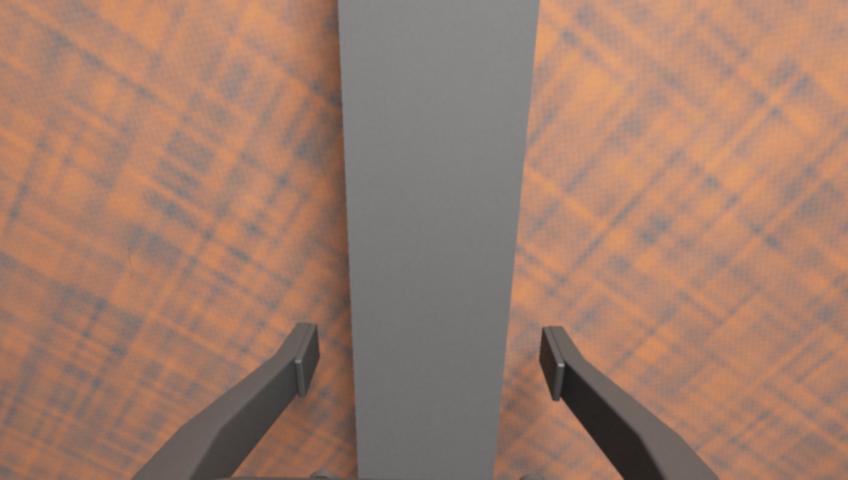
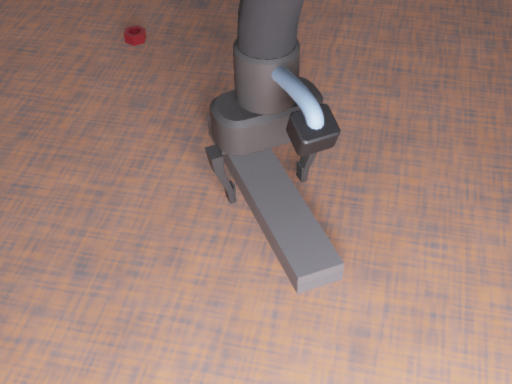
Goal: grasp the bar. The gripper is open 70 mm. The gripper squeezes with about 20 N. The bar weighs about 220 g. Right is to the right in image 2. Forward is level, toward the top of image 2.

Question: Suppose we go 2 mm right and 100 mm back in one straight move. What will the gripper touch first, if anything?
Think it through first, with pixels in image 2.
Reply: Path of the gripper's tip: (266, 188) to (270, 265)
Height above the table: 11 mm to 11 mm
After 37 mm, a finger hits the bar at (299, 192).
Answer: The bar
